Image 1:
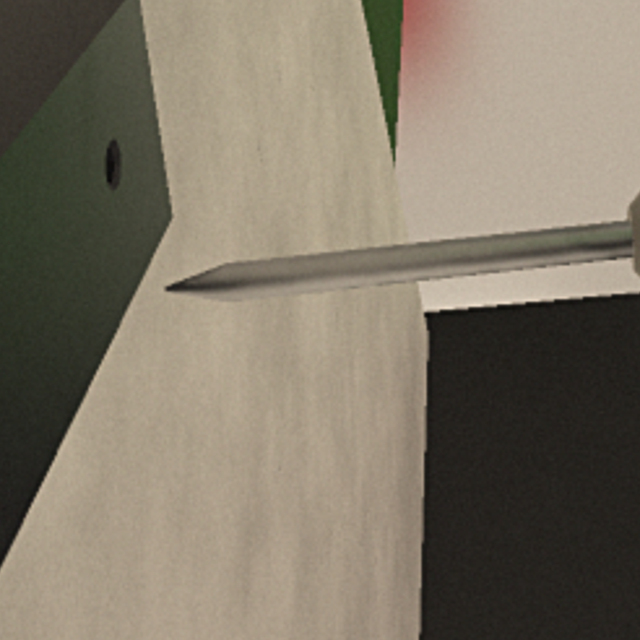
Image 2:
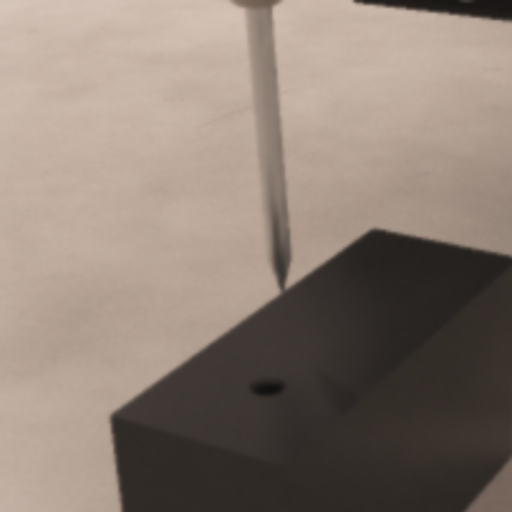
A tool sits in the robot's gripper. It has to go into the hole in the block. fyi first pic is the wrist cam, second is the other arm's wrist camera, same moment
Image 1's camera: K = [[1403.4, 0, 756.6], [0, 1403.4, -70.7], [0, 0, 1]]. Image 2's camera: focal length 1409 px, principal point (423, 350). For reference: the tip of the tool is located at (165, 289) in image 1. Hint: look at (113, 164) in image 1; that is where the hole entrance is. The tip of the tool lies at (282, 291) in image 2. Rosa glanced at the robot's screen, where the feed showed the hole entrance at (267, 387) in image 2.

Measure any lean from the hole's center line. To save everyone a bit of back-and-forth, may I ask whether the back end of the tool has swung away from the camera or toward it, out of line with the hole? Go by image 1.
Away
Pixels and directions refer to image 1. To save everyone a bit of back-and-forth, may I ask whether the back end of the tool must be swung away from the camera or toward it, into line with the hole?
Toward
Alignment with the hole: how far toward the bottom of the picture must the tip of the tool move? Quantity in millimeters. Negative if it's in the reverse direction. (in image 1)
-10.1
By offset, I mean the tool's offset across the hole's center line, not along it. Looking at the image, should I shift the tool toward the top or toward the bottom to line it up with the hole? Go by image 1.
Shift it toward the top of the image.
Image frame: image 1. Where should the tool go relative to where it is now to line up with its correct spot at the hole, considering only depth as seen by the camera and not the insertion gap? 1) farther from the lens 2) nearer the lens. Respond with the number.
1
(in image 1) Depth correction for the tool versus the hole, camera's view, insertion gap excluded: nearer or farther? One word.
farther
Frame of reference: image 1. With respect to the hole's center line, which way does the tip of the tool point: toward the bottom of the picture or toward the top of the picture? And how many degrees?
down, 1°
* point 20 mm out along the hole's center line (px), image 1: (360, 146)
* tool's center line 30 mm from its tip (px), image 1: (557, 246)
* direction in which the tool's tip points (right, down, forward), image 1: [-0.98, 0.07, -0.18]
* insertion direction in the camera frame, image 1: [-0.99, 0.05, -0.14]
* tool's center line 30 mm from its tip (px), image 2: (262, 54)
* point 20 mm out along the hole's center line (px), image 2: (257, 229)
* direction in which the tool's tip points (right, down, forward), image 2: [0.02, 0.86, 0.50]
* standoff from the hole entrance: 6.3 mm
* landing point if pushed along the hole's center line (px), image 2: (284, 336)
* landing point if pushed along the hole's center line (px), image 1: (80, 296)
